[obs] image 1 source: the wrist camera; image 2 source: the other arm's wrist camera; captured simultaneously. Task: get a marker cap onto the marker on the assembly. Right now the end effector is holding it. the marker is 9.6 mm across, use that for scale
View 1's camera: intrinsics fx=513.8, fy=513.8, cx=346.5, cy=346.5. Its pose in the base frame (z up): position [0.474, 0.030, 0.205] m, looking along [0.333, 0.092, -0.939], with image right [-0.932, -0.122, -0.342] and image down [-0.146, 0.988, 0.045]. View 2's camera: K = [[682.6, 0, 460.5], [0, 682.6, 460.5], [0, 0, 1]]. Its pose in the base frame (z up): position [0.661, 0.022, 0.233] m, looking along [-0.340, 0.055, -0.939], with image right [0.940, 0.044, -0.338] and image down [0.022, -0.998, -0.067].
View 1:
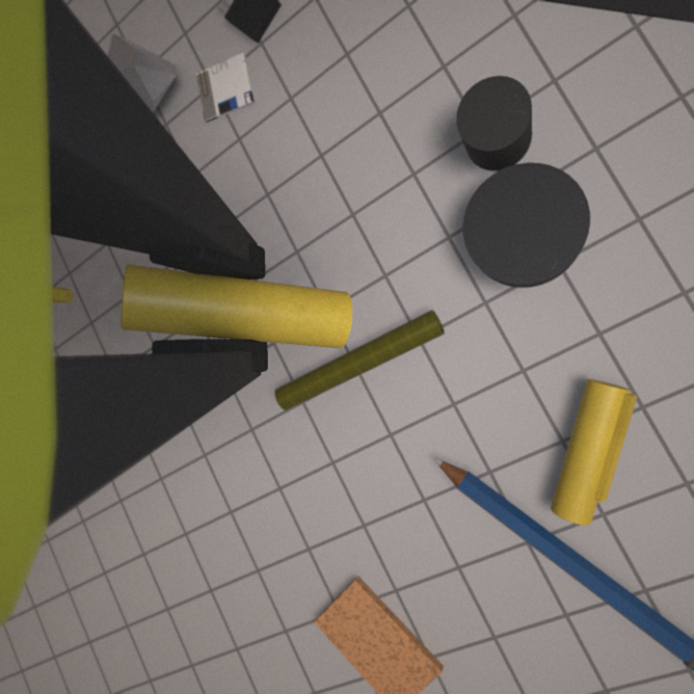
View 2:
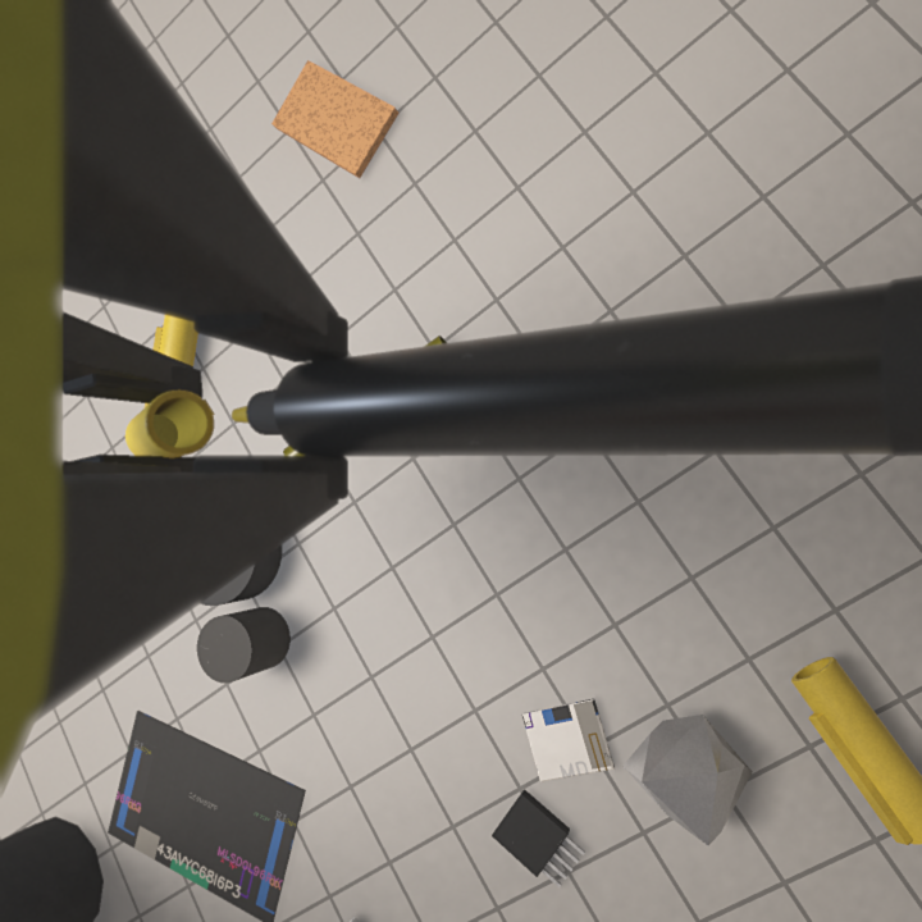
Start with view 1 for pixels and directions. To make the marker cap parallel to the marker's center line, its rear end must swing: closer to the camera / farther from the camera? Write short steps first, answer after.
If it were straight, the marker cap would be seen about 65° from end-on
It's seen about 86° from end-on
Its rear end leans 86 - 65 = 21° farther from the camera, so its leading end points closer to the camera
Final answer: closer

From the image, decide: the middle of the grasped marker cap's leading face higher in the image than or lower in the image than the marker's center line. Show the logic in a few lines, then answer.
Leading end at [124, 297], marker at [69, 296]
Gap along the axis ≈ 14.2 mm
Pushed straight on, it lands at [58, 288]
Its miss has a component of 6.0 px up in the image
Scale that way ≈ 4.62 px/mm
Offset = 6.0 / 4.62 = 1.3 mm
Final answer: higher

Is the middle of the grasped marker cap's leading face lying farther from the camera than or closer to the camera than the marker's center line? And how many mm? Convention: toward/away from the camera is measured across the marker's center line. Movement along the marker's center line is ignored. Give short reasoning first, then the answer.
View 1: leading end at [124, 297], marker at [69, 296]
View 2: leading end at [180, 422], marker at [237, 415]
Let g be the gap along the axis, d the offset away from view 1's camera, and s the offset downward in view 1
s ≈ -1.3 mm
In view 1 it looks 10.1 mm out along the axis: 0.87 g + 0.5 d = 10.1
In view 2 it looks 11.6 mm out along the axis: 0.56 g - 0.82 d - 0.11 s = 11.6
Solving: g = 14.1 mm, d = -4.3 mm
Final answer: closer, 4.3 mm

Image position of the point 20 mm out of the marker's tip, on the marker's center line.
[158, 307]

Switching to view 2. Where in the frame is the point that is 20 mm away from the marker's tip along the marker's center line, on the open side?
[185, 418]

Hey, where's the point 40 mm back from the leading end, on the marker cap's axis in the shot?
[157, 434]

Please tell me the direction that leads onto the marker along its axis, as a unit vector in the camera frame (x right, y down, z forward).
[0.79, 0.00, -0.62]

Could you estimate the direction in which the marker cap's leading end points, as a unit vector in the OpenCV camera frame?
[0.51, -0.03, -0.86]

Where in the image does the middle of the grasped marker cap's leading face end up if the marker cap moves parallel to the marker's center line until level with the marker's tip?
[218, 420]
